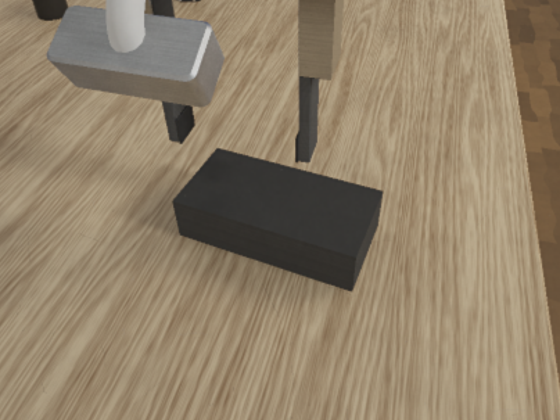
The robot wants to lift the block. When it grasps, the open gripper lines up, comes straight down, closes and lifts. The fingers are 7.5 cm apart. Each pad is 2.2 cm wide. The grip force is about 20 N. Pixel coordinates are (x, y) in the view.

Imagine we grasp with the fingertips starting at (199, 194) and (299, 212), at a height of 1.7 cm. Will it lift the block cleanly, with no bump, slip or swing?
No
